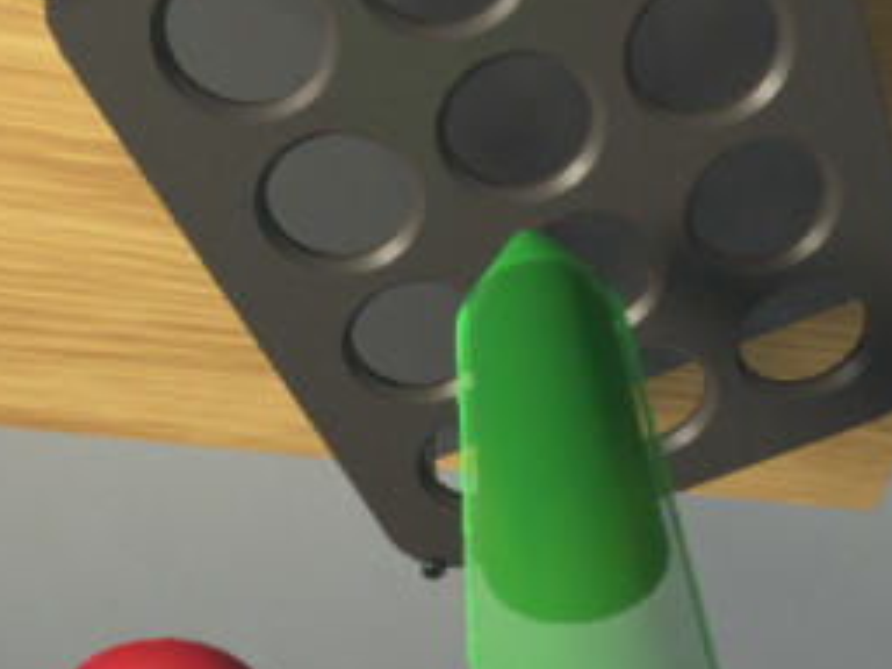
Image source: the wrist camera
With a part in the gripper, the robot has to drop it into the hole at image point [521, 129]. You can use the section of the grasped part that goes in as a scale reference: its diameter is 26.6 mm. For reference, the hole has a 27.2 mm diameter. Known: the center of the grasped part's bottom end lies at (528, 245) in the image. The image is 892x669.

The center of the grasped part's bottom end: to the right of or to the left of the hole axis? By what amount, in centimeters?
0.38 cm left
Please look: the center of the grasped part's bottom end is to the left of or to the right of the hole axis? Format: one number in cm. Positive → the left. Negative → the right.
+0.38
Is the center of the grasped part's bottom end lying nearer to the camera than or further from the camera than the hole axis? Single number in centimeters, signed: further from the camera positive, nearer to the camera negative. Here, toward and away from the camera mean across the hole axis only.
+1.44
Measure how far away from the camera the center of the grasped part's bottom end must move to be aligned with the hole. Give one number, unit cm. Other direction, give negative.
-1.44
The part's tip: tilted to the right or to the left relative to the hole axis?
Right
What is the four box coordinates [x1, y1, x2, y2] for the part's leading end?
[509, 229, 547, 261]
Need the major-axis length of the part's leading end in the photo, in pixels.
38
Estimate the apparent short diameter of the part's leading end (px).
31
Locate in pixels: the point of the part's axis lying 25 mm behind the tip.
(542, 334)
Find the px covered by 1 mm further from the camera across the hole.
4.9
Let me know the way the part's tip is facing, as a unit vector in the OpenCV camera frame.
[-0.04, -0.48, 0.88]
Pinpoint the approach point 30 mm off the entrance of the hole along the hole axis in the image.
(545, 218)
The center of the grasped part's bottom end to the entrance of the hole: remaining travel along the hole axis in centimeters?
1.52 cm
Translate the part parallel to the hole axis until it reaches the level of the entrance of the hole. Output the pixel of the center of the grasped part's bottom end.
(518, 200)
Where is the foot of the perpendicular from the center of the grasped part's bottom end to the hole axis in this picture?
(532, 171)
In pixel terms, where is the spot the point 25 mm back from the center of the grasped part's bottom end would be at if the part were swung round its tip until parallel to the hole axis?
(550, 334)
